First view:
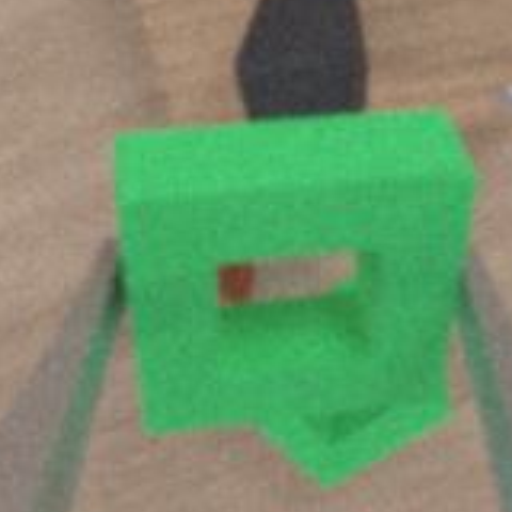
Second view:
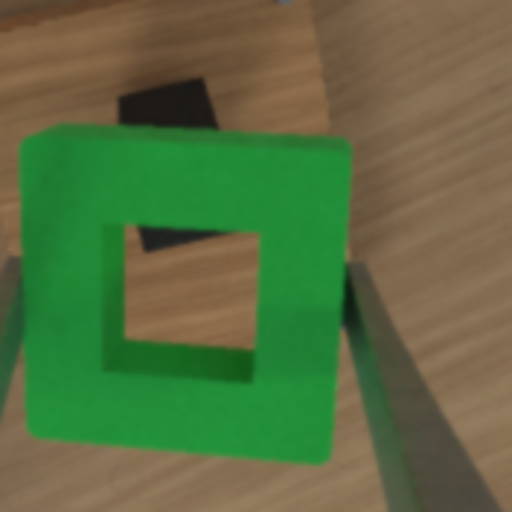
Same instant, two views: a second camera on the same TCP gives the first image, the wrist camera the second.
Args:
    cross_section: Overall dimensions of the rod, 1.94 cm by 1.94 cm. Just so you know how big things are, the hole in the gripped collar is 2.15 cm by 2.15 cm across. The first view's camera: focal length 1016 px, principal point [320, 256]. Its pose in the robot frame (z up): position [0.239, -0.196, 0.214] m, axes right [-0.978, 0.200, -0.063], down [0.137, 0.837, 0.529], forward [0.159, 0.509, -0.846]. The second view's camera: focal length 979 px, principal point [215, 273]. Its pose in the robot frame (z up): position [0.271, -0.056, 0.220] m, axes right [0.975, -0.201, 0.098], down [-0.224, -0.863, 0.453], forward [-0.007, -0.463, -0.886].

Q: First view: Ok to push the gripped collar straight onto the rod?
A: Not yet. Swing the gripped collar's tail end 16 deg left and 9 deg to the near side, pivoting on its leading end. Twist it 13 deg counterclockwise, as seen from its tail end. Shift the gripped collar 1.4 mm left and 3.5 mm to the near side. Then slide it straight on.
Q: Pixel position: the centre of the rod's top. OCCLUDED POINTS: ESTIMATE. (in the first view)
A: [298, 113]
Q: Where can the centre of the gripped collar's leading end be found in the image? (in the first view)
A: [283, 245]
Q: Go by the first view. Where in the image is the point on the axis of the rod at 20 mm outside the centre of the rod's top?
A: [288, 165]
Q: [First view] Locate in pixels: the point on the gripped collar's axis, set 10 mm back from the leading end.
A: [294, 294]
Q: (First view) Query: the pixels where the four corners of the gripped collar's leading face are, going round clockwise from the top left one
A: [110, 132], [450, 105], [416, 333], [139, 364]
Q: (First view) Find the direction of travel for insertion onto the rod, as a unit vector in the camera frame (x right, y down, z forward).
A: [0.06, -0.53, 0.85]
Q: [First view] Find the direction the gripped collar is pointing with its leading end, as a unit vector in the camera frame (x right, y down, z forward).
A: [-0.18, -0.68, 0.71]
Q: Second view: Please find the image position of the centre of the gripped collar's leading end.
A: [195, 276]
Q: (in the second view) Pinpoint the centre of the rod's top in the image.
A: [183, 201]
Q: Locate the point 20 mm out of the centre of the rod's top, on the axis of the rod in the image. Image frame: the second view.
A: [191, 247]
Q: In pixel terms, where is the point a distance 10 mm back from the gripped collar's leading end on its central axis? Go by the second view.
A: [183, 296]
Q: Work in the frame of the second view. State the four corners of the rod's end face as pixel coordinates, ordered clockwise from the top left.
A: [132, 173], [215, 154], [231, 228], [152, 246]
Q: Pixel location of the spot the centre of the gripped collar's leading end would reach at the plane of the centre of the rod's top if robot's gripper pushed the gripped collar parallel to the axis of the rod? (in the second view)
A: [178, 183]
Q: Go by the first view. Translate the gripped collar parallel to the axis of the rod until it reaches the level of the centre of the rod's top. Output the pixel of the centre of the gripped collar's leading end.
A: [303, 132]
